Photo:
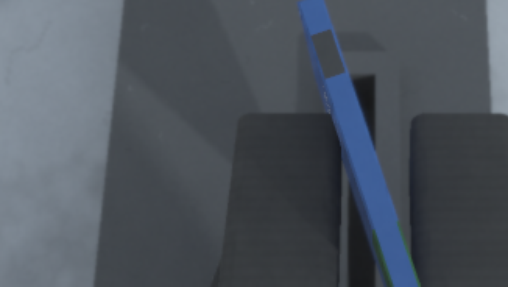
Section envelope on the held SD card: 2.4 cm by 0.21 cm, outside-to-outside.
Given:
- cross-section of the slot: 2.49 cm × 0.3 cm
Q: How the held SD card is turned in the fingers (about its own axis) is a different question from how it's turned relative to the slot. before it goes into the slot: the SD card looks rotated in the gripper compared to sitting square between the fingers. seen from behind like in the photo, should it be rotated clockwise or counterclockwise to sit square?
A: clockwise
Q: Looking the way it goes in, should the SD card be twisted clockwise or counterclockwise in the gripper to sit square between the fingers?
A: It should be twisted clockwise in the gripper.
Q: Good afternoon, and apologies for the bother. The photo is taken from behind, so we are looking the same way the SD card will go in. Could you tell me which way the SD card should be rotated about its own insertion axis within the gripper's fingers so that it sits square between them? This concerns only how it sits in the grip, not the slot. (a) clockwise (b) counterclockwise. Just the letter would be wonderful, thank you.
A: a
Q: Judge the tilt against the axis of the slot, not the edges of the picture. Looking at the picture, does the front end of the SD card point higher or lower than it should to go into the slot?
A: higher
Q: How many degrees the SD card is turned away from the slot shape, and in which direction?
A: 19° counterclockwise
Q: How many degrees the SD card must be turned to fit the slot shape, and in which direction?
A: 19° clockwise
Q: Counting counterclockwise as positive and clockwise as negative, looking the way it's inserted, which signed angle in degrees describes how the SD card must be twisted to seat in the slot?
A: -19°
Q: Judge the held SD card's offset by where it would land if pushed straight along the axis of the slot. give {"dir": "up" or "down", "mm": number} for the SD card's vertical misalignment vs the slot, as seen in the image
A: {"dir": "down", "mm": 2.2}
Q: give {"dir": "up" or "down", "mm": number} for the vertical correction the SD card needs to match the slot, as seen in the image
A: {"dir": "up", "mm": 2.2}
